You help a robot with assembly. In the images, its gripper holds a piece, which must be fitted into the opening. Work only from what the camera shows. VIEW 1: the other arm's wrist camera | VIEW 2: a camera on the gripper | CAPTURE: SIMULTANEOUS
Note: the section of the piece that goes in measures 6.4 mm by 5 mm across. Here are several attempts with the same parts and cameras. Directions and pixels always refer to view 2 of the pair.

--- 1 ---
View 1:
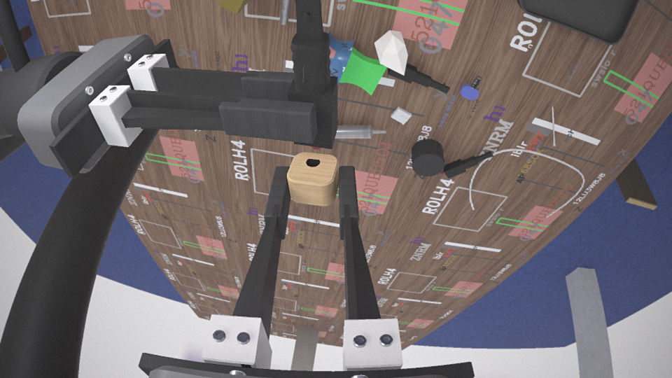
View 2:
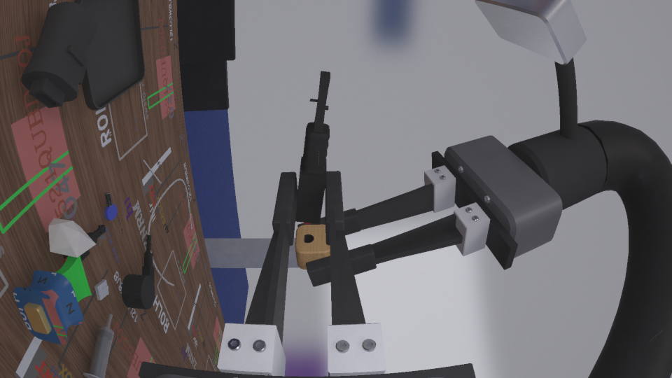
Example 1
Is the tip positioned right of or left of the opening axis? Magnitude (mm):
0 mm
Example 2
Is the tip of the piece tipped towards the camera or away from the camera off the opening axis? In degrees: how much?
3° towards

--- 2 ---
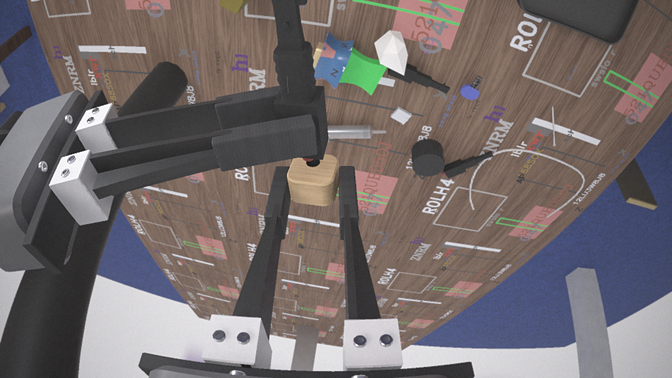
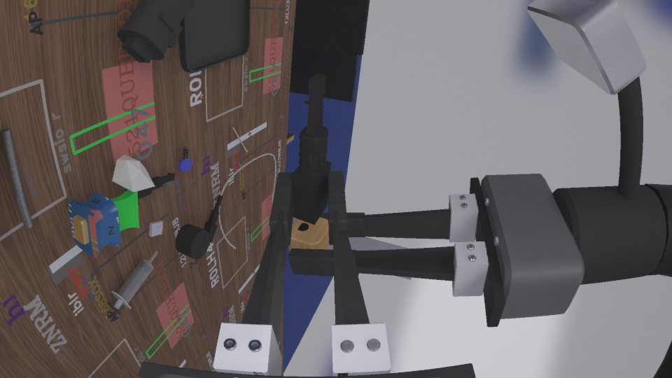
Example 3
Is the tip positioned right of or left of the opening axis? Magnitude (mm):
5 mm right
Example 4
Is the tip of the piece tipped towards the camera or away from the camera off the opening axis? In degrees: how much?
3° away
